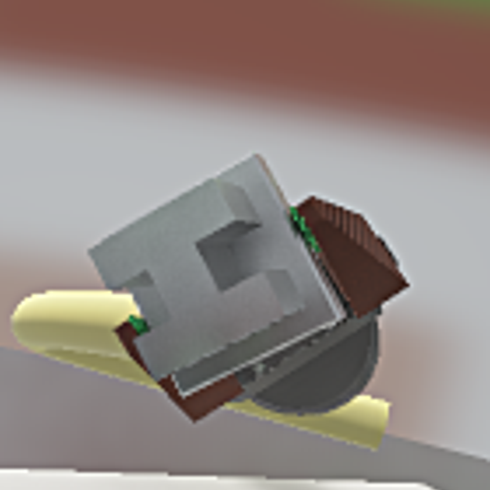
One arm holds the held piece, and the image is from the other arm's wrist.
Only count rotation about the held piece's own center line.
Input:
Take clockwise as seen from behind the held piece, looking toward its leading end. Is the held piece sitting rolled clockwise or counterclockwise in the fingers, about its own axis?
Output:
counterclockwise
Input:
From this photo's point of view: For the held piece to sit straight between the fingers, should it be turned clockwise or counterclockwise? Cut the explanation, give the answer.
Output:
counterclockwise
